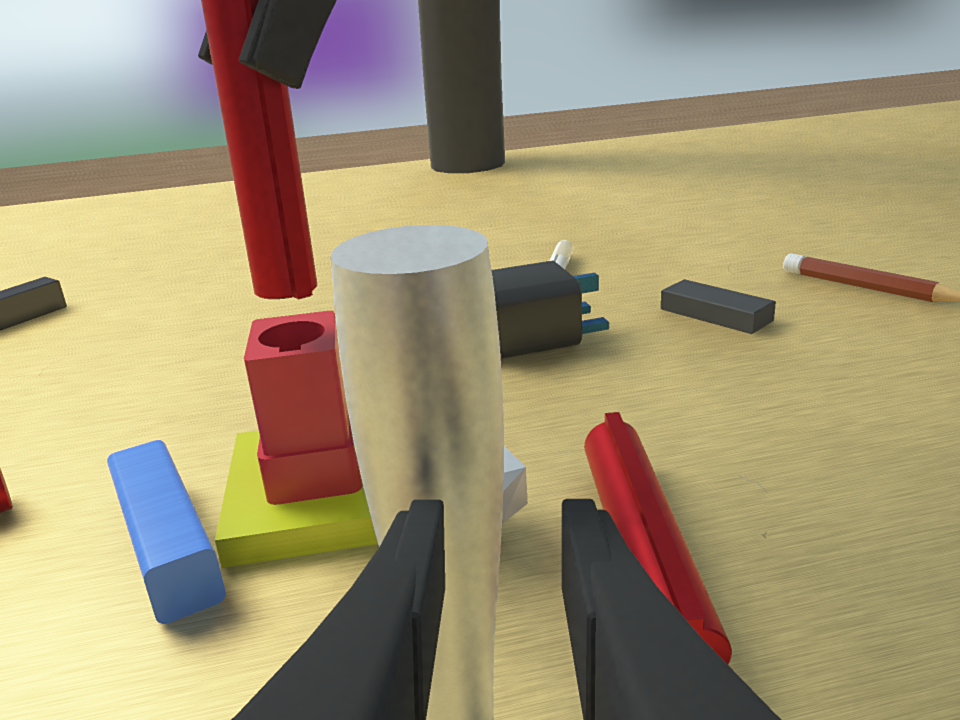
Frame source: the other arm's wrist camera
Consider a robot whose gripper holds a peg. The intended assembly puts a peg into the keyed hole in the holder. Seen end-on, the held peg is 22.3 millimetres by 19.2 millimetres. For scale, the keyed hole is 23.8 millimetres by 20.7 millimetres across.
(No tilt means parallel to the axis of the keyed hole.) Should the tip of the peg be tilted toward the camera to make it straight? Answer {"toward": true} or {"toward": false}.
{"toward": false}
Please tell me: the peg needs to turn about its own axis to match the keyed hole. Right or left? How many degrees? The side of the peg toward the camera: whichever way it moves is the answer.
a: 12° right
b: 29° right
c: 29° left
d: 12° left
c
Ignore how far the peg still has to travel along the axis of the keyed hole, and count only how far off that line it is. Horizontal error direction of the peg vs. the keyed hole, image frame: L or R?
R
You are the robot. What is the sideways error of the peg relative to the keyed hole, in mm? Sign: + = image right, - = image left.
+0.7 mm
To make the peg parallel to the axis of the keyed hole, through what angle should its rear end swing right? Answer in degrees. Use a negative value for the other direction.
-1
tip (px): (286, 289)
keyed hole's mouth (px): (291, 333)
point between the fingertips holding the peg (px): (247, 72)
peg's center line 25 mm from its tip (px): (272, 208)
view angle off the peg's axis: 74°
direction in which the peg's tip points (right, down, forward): [0.07, 0.92, 0.38]
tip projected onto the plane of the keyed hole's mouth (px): (294, 334)
